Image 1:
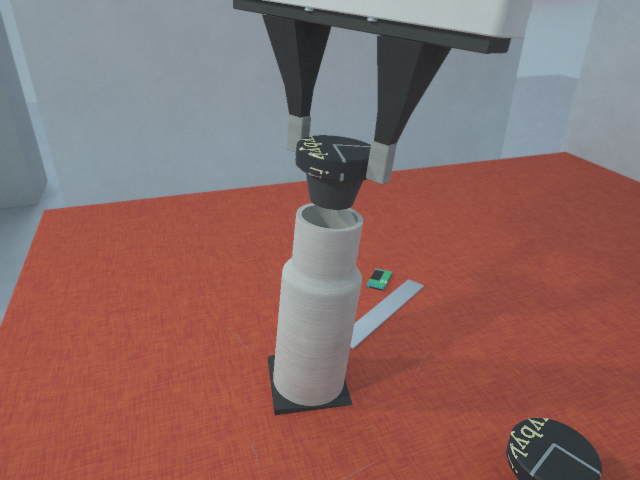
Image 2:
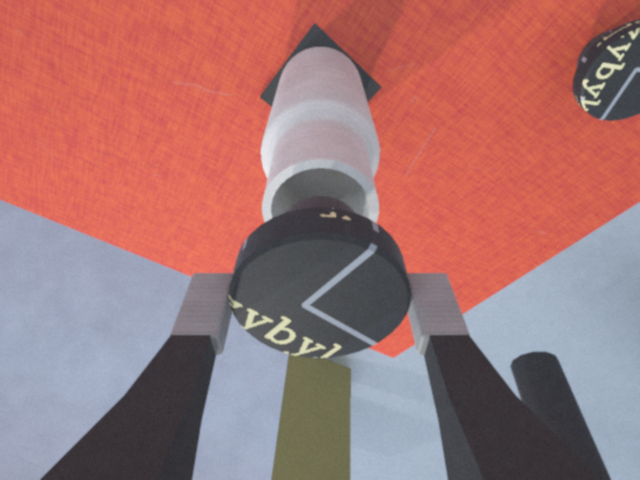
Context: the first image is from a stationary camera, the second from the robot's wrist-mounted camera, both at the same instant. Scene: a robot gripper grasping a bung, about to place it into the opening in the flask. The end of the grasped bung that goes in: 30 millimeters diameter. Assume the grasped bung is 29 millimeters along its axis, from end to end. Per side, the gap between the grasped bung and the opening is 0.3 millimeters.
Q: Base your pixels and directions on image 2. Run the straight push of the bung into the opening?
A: Yes. It's lined up and straight, so slide it straight in.
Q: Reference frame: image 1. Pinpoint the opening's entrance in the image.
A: (329, 216)
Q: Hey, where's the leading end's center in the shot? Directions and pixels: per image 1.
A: (331, 200)
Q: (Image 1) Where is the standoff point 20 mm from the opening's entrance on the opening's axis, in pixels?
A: (334, 181)
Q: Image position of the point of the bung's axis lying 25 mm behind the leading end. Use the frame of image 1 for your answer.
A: (337, 155)
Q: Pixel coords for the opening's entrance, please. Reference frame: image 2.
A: (320, 212)
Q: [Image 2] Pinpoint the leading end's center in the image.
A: (320, 230)
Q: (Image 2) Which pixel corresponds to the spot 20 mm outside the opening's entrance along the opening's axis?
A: (320, 255)
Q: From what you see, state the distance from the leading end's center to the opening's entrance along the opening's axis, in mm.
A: 8.9 mm
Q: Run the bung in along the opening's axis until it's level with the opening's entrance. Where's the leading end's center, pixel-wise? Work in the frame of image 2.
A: (320, 212)
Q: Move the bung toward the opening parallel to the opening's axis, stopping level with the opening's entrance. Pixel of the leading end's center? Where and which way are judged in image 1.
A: (329, 216)
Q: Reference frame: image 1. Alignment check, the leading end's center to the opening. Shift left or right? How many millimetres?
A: Right, 0.2 mm
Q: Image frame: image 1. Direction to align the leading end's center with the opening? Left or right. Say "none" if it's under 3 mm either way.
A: none
